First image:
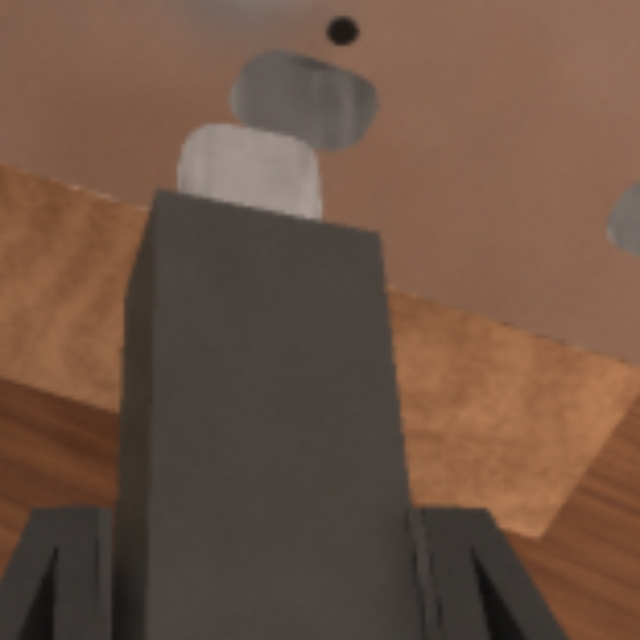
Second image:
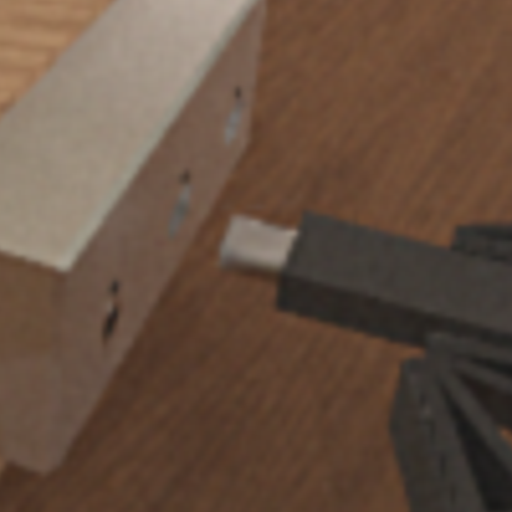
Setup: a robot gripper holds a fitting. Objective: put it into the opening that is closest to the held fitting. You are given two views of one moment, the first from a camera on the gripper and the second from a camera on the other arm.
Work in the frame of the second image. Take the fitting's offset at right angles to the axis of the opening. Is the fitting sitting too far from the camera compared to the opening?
No
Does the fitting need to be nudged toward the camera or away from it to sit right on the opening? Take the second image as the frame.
Away from it
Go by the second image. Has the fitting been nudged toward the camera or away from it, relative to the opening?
Toward it
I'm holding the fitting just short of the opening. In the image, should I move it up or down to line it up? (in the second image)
up
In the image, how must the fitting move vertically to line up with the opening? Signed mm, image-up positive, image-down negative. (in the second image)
+2.5 mm
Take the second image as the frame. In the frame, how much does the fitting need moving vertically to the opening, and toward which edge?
2.5 mm, toward the top edge
